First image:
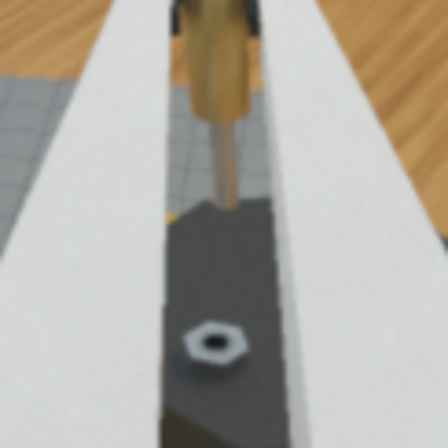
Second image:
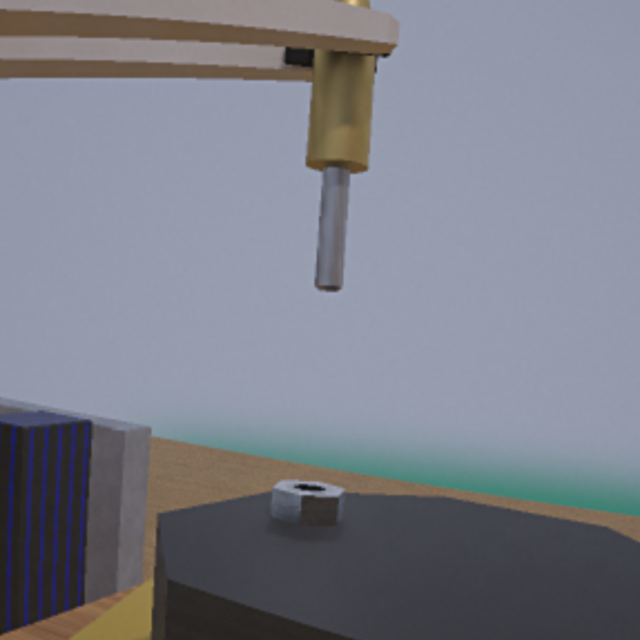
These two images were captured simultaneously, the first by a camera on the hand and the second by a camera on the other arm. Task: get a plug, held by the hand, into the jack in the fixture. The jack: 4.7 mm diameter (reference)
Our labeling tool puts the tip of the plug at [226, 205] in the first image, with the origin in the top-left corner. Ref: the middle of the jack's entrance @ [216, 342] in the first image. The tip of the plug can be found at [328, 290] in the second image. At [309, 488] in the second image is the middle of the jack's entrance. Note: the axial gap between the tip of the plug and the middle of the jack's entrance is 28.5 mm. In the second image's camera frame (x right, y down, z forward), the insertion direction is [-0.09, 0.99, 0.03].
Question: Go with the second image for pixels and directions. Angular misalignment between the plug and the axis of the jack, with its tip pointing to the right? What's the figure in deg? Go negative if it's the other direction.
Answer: 1.4

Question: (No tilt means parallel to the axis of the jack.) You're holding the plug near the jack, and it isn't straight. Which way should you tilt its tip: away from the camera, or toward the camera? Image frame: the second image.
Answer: away

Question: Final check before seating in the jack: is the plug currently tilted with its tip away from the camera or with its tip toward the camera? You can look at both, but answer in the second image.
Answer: It is tilted with its tip 4.4° toward the camera.
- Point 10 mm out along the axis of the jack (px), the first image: [218, 296]
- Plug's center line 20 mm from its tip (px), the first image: [220, 96]
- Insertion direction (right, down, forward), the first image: [0.02, 0.92, 0.40]
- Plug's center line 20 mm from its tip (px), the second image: [337, 153]
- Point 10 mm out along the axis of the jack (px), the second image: [315, 419]
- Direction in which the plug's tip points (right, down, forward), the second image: [-0.07, 1.00, -0.04]
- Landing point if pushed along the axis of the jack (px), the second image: [309, 489]
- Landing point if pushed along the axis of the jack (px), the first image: [220, 342]

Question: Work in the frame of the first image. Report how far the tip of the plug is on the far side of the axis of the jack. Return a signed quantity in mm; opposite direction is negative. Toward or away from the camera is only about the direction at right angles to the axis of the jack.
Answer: 0.0

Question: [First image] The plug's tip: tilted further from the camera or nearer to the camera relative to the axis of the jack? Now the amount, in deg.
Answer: Further, 1.0°
